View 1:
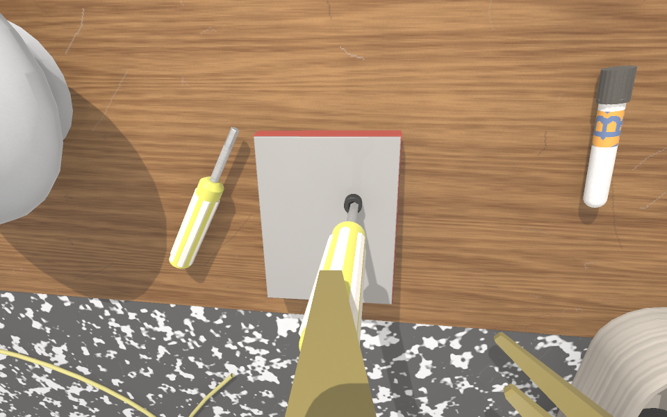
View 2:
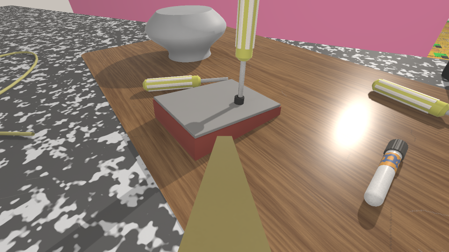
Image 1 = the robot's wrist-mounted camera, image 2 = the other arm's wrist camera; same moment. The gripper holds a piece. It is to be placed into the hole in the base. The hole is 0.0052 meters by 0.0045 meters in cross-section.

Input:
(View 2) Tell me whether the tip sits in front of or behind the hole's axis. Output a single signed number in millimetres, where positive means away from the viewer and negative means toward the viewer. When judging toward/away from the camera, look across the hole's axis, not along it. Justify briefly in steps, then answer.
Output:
View 2: tip at (240, 96), hole at (239, 96)
View 1: tip at (354, 206), hole at (352, 206)
Let g be the gap along the axis, d the offset away from view 2's camera, and s the offset to the right in view 2
s ≈ 0.6 mm
In view 2 it looks 0.0 mm out along the axis: 0.91 g + 0.42 d = 0.0
In view 1 it looks 0.8 mm across the axis (right is positive): -0.8 d + 0.6 s = 0.8
Solving: g = 0.3 mm, d = -0.6 mm
So: -0.6
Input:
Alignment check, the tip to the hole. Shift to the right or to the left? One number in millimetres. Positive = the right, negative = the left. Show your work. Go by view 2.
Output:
Tip at (240, 96), hole at (239, 96)
Gap along the axis ≈ 0.2 mm
Pushed straight in, it lands at (240, 96)
Its miss has a component of 0.7 px to the right
Scale that way ≈ 1.12 px/mm
Offset = 0.7 / 1.12 = 0.6 mm
So: -0.6
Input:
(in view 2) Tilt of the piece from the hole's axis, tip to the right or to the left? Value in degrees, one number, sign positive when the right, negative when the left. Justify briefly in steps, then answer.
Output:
Tip at (240, 96)
50 mm back along its center line: (245, 36)
If it were straight, that would be at (247, 36)
The difference has a component of 1.9 px to the left
At about 1.32 px/mm, that's 1.9 / 1.32 = 1.4 mm
Its tail end leans asin(1.4 / 50) = 2° that way, so its tip points to the right
So: 2
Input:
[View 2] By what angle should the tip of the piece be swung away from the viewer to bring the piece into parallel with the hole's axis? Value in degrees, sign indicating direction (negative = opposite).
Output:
0
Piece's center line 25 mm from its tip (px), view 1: (350, 226)
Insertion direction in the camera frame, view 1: [0.11, -0.33, 0.94]
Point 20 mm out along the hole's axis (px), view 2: (242, 74)
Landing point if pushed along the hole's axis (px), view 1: (354, 206)
